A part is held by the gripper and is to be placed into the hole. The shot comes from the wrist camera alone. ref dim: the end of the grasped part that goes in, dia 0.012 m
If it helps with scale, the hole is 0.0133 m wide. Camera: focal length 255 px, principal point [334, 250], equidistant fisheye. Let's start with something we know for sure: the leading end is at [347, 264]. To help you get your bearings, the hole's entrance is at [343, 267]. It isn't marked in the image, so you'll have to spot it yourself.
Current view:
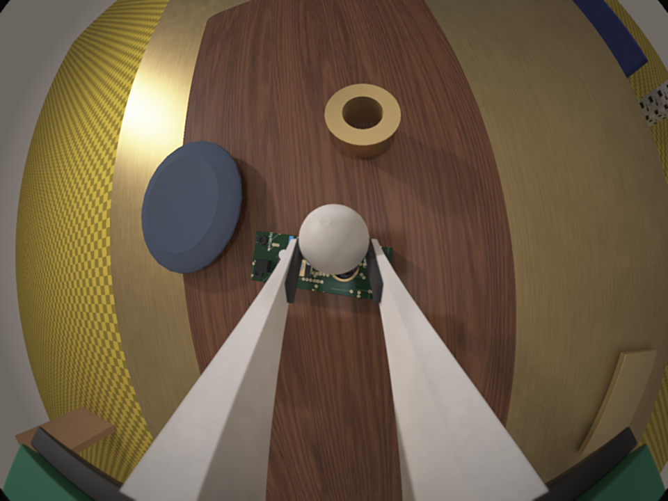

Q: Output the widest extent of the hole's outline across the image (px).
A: 24 px

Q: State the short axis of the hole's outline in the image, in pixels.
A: 24 px

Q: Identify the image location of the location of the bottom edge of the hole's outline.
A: [343, 279]

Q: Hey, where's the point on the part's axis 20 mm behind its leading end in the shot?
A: [338, 247]

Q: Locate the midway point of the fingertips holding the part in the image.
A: [333, 246]

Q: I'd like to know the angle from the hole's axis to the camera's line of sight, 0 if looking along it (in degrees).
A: 5.4°

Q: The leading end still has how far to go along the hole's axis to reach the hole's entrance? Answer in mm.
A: Hard to tell from nearly end-on: probably 6 to 21 mm. A look from the side would help.

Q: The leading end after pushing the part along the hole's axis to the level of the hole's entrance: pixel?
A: [349, 264]

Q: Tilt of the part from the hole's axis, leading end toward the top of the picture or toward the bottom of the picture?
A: down

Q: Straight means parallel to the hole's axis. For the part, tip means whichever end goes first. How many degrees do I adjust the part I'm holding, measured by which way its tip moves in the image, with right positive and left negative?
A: -6.7°

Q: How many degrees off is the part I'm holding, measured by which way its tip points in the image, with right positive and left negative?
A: 6.7°

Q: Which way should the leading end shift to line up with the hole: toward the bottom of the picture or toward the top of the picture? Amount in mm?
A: down, 1.6 mm
